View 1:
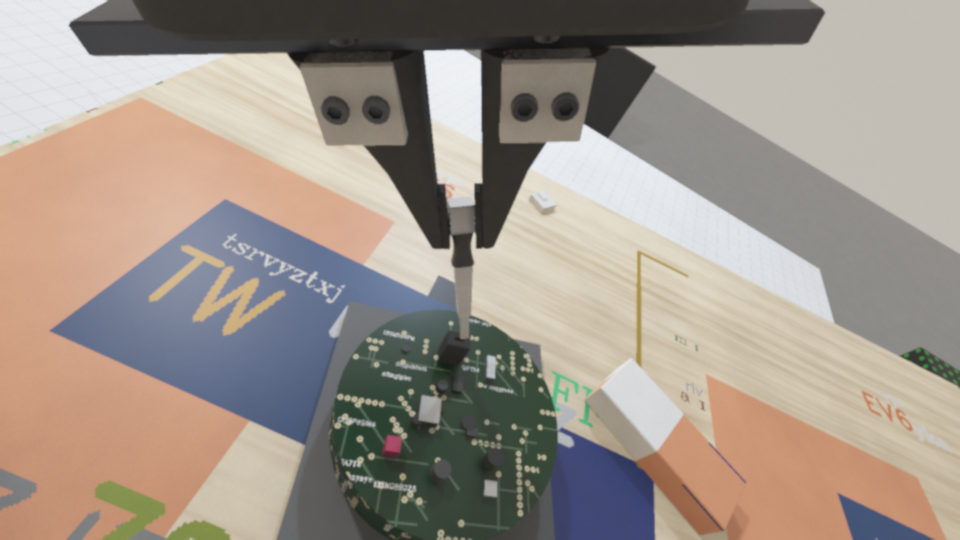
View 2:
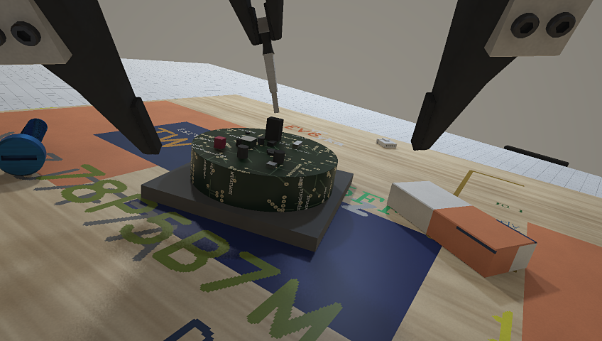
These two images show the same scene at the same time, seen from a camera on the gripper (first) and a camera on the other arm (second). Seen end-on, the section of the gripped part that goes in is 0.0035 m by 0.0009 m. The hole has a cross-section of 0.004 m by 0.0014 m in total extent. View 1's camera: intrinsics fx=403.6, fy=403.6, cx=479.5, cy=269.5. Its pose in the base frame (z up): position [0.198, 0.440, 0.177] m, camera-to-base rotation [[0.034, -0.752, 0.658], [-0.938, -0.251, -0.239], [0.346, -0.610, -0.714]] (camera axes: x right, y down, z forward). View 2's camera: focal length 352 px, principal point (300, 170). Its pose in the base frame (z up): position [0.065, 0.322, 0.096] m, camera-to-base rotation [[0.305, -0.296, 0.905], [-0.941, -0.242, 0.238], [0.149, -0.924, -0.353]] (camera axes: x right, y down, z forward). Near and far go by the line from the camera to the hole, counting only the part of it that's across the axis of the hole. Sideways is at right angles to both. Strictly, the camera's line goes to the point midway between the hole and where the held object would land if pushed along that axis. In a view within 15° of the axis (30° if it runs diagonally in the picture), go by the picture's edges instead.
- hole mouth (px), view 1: (459, 339)
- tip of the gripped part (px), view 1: (464, 337)
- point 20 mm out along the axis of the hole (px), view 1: (476, 312)
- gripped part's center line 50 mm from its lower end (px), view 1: (461, 231)
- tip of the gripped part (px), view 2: (276, 112)
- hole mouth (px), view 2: (275, 118)
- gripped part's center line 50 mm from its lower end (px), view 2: (265, 35)
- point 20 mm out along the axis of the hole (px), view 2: (279, 88)
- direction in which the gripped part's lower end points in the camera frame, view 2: [0.13, 0.99, 0.10]
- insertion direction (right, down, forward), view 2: [-0.15, 0.92, 0.35]
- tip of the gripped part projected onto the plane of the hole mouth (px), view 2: (276, 119)
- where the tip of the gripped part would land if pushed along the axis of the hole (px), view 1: (461, 342)
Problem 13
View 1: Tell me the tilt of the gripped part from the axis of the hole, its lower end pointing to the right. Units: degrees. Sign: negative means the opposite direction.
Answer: 22
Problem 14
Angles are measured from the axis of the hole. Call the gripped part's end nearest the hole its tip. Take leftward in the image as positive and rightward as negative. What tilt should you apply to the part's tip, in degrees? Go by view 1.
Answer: 22°
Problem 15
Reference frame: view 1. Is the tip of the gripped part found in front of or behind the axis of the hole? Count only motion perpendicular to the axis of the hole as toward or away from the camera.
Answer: in front
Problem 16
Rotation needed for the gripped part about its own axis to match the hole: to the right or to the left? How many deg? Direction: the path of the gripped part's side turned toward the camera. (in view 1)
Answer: Unclear from this view: somewhere between 23° left and 9° right. A closer look or another angle would help.
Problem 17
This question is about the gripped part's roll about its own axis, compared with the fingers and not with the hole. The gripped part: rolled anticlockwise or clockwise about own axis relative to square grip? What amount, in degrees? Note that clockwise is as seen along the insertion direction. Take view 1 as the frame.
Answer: Can't tell exactly from this view: probably between 15° clockwise and 17° anticlockwise. A closer look or another angle would help.
